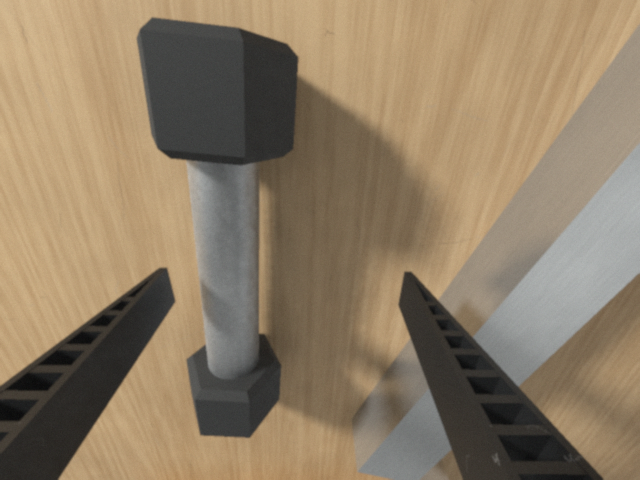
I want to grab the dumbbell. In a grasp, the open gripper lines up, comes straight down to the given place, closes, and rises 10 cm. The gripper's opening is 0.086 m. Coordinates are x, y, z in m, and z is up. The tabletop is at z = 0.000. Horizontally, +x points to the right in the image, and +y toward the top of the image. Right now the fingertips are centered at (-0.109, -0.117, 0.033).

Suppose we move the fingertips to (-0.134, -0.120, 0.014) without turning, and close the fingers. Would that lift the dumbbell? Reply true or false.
true
